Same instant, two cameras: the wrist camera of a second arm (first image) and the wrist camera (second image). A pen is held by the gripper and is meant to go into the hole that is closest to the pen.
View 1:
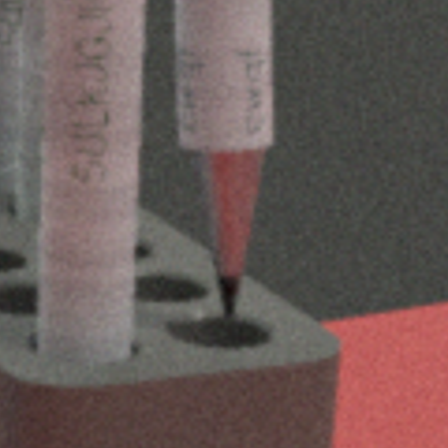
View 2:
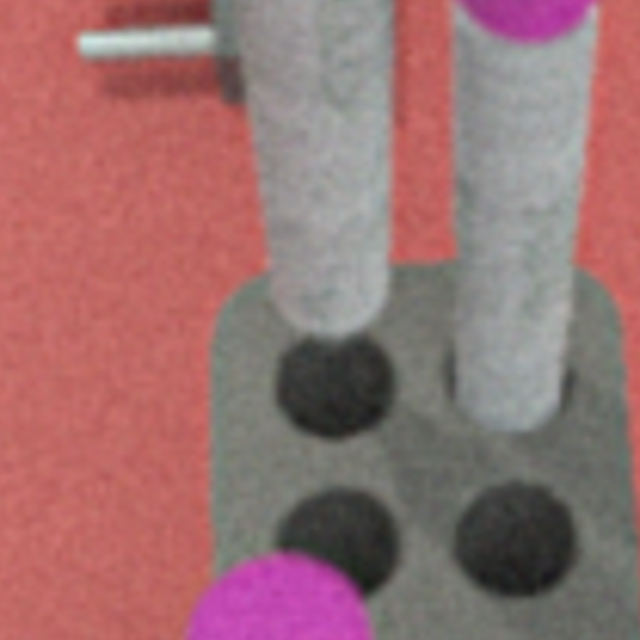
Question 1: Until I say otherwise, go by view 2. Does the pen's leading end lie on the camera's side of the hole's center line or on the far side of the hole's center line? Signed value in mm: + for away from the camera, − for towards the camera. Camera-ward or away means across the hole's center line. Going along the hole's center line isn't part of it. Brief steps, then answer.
View 2: leading end at (333, 352), hole at (335, 381)
View 1: leading end at (229, 315), hole at (220, 329)
Let g be the gap along the axis, d the offset away from view 2's camera, and s the offset to the right in view 2
s ≈ 0.2 mm
In view 2 it looks 2.8 mm out along the axis: 0.41 g + 0.91 d = 2.8
In view 1 it looks 1.7 mm out along the axis: 0.95 g - 0.27 d - 0.17 s = 1.7
Solving: g = 2.4 mm, d = 2.0 mm
Answer: 2.0
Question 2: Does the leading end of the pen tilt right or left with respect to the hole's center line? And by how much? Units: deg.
Left, 1 degree
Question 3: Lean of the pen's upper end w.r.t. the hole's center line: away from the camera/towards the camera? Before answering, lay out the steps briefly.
Leading end at (333, 352)
50 mm back along its center line: (321, 137)
If it were straight, that would be at (298, 80)
The difference has a component of 57.8 px towards the camera
At about 11.21 px/mm, that's 57.8 / 11.21 = 5.2 mm
Its upper end leans asin(5.2 / 50) = 6° that way, so its leading end points away from the camera
Answer: Towards
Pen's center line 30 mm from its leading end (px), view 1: (223, 48)
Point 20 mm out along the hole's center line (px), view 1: (229, 159)
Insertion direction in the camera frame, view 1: [-0.08, 0.92, 0.38]
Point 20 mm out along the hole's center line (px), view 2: (323, 291)
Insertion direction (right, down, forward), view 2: [0.04, 0.26, 0.96]
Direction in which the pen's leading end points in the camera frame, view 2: [0.00, 0.17, 0.99]
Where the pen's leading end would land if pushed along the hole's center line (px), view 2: (335, 362)
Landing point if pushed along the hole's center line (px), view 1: (228, 335)
